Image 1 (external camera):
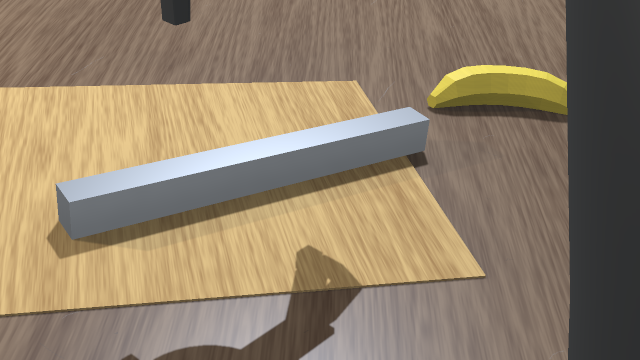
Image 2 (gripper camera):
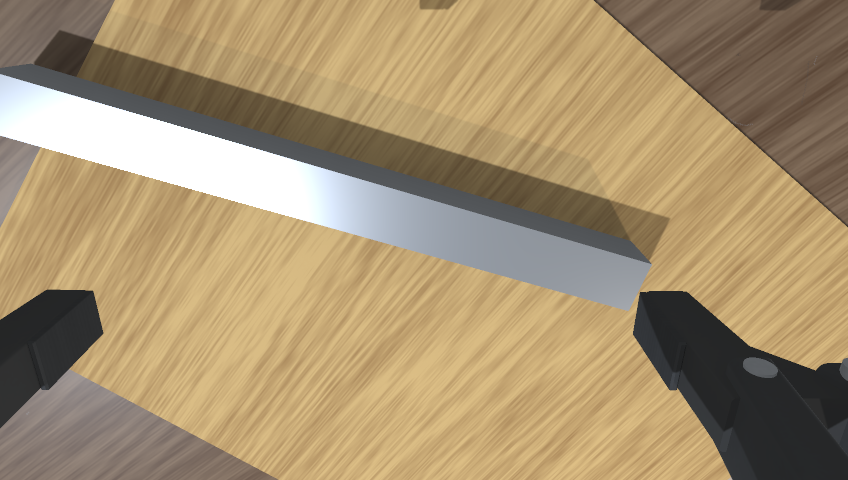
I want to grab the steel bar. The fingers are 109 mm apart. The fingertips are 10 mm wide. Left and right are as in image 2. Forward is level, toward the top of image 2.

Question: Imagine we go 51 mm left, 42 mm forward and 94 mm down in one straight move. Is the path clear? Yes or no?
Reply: Yes
